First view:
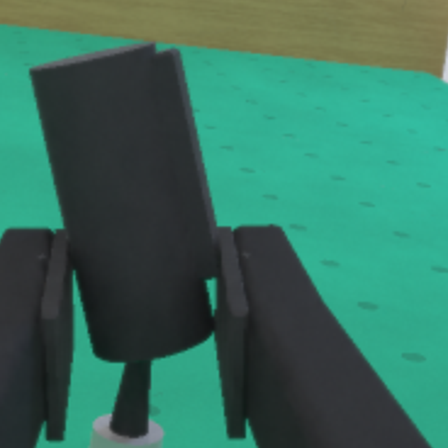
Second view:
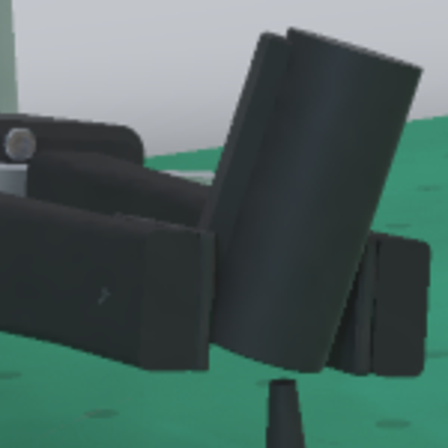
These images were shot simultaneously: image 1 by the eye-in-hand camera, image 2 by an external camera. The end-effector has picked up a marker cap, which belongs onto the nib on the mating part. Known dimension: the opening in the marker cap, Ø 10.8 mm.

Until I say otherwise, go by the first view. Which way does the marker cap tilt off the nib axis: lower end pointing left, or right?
Right
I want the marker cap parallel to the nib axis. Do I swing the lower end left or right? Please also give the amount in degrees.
Left, 20 deg
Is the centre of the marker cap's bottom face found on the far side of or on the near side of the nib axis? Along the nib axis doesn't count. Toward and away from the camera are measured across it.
Near side
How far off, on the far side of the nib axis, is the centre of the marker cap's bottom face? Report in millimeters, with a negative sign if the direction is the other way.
-3
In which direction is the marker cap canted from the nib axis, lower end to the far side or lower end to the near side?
Near side
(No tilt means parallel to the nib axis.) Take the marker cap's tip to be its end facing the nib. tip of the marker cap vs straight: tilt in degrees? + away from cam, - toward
-4°
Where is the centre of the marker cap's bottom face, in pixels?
[154, 341]
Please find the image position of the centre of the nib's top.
[140, 351]
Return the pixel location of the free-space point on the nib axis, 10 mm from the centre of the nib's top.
[151, 271]
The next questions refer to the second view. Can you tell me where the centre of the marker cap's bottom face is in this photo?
[255, 350]
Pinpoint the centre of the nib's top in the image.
[282, 381]
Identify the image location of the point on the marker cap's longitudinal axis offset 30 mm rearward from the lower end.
[345, 77]
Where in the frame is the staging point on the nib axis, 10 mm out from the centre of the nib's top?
[278, 287]
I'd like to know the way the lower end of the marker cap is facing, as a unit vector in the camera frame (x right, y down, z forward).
[-0.28, 0.95, 0.13]
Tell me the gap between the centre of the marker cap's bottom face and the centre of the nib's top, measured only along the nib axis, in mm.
3 mm
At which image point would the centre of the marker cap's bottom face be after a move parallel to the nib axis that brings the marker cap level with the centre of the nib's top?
[257, 376]
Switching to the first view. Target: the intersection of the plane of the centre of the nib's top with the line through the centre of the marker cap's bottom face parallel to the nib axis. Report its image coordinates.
[151, 364]
